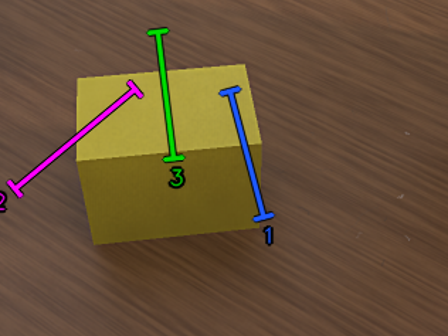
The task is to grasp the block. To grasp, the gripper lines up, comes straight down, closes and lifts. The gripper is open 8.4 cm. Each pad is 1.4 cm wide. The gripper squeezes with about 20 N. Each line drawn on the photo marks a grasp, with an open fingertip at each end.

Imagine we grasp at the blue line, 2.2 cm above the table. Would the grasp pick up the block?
Yes
